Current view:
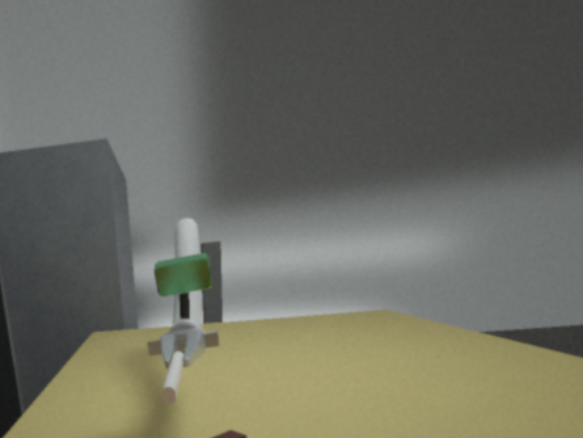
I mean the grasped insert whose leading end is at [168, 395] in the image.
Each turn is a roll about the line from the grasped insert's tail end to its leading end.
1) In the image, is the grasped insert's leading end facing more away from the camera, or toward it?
Toward
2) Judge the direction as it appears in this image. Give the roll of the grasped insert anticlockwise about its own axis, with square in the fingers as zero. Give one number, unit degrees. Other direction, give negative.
-5
